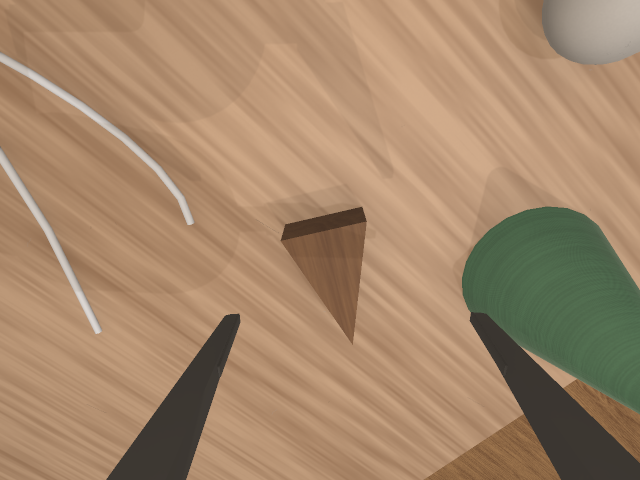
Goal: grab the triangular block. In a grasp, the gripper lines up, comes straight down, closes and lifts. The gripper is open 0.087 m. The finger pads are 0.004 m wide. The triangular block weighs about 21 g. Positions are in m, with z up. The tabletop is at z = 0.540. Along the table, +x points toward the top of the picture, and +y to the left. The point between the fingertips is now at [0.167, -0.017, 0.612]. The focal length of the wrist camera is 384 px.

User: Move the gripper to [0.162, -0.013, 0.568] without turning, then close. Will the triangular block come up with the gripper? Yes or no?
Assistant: No

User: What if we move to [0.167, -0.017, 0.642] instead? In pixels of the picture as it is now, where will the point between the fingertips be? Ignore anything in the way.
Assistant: [361, 371]

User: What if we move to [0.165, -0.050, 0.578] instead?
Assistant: [421, 281]

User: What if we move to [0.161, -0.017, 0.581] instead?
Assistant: [349, 290]

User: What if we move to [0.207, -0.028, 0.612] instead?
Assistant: [391, 216]
